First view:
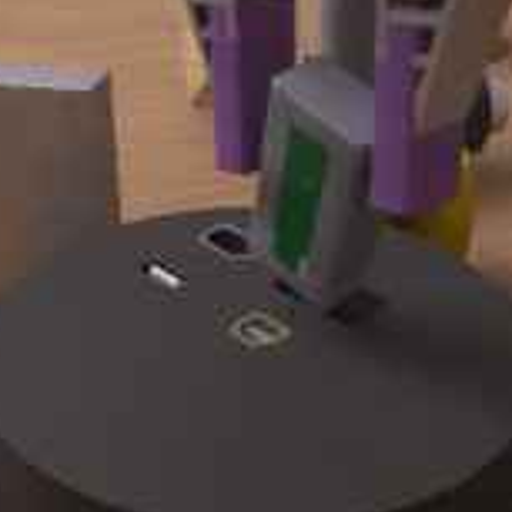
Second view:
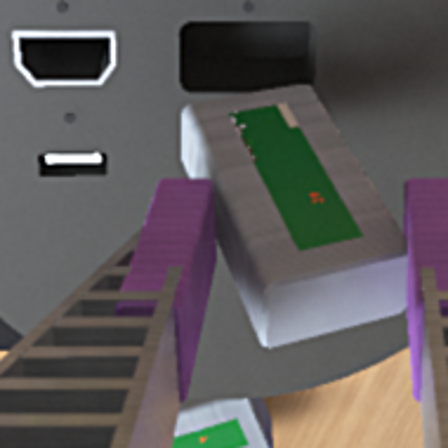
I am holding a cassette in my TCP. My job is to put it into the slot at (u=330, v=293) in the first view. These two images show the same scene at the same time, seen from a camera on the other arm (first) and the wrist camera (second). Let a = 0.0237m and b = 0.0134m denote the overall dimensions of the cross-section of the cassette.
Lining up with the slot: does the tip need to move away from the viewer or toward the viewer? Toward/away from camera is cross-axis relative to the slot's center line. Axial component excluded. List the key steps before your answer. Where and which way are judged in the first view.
The first view: tip at (305, 267), slot at (330, 293)
The second view: tip at (246, 122), slot at (248, 57)
Let g be the gap along the axis, d the offset away from the first view's camera, and s the offset to the right in the first view
s ≈ -5.7 mm
In the first view it looks 5.1 mm out along the axis: 0.86 g + 0.52 d + 0.01 s = 5.1
In the second view it looks 11.4 mm out along the axis: 0.44 g - 0.7 d - 0.56 s = 11.4
Solving: g = 9.5 mm, d = -5.8 mm
Final answer: Away
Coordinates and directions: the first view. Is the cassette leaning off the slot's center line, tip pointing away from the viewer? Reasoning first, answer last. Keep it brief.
If it were straight, the cassette would be seen about 60° from end-on
It's seen about 43° from end-on
Its back end leans 60 - 43 = 17° toward the viewer, so its tip points away from the viewer
Final answer: Yes
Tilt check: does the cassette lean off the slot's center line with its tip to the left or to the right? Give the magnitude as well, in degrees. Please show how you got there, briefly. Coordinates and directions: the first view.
Tip at (305, 267)
30 mm back along its center line: (328, 159)
If it were straight, that would be at (312, 132)
The difference has a component of 18.5 px to the right
At about 5.29 px/mm, that's 18.5 / 5.29 = 3.5 mm
Its back end leans asin(3.5 / 30) = 7° that way, so its tip points to the left
Final answer: 7 degrees left
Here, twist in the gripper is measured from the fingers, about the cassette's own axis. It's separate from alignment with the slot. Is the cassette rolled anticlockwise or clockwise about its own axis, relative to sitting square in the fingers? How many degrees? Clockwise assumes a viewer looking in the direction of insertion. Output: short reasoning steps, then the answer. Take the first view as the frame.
Across its tip, its midline runs from (269, 236) to (342, 300)
Square in the fingers, that would run from (266, 239) to (346, 297)
So it's rolled about 6° clockwise
Final answer: 6 degrees clockwise
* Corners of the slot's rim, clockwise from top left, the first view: (267, 283), (312, 262), (395, 303), (350, 328)
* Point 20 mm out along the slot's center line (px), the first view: (336, 211)
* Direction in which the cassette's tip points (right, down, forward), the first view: [-0.07, 0.59, 0.80]
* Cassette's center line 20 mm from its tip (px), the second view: (284, 194)
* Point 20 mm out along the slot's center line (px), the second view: (251, 110)
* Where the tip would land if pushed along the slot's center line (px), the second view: (245, 96)
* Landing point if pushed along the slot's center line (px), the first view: (303, 305)
